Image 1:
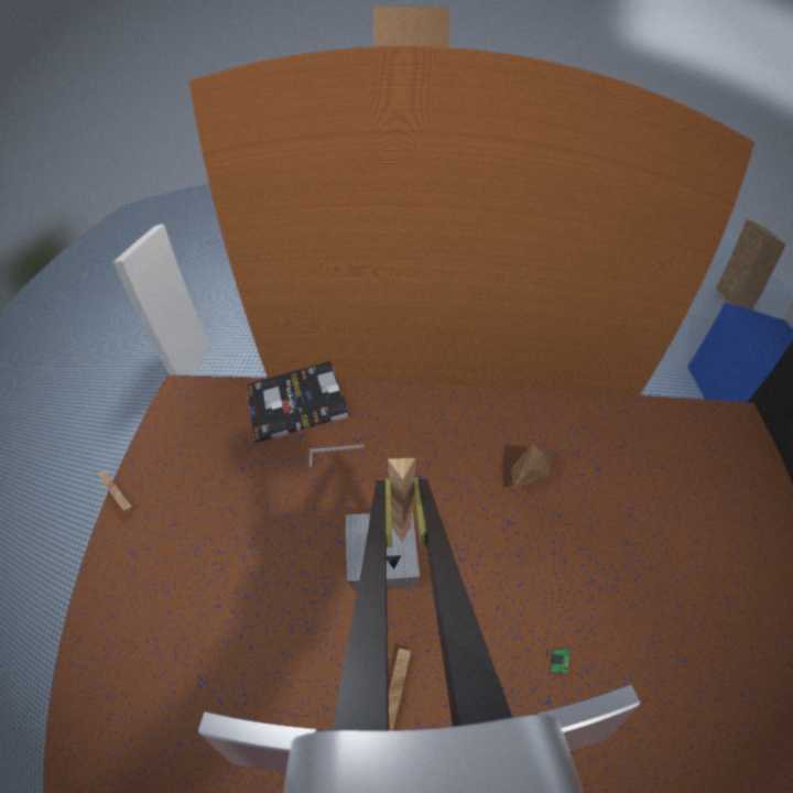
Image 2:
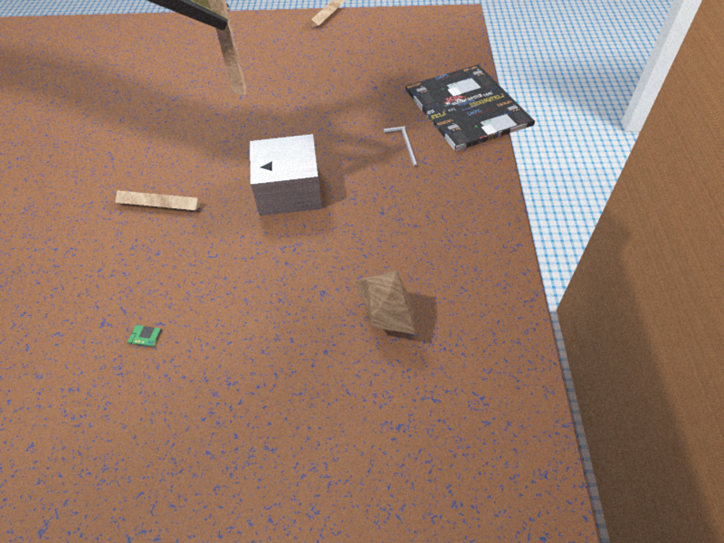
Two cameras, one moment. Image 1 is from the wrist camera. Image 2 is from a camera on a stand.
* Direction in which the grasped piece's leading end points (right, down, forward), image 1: [0.01, 0.65, 0.76]
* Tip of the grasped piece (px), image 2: [241, 92]
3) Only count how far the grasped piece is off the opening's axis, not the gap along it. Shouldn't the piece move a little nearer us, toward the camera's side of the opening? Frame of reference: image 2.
No
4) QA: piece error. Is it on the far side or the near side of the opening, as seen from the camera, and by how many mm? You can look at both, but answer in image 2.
Near side, 5 mm
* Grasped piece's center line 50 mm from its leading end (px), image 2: [225, 27]
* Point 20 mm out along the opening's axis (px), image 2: [263, 148]
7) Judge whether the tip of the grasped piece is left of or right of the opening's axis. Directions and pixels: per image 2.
Left
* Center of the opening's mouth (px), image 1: [393, 560]
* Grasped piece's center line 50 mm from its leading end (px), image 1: [401, 495]
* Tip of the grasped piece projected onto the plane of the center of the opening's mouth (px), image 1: [401, 566]
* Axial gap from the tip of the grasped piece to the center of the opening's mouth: 79 mm
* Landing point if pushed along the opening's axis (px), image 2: [261, 171]
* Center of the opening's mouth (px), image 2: [267, 166]
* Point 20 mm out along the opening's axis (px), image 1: [392, 553]
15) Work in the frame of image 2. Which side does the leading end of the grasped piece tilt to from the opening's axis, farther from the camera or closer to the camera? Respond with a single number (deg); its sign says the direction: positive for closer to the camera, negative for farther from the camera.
0.0
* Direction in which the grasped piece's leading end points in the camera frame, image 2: [0.04, 0.60, 0.80]
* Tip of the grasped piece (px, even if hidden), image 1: [401, 532]
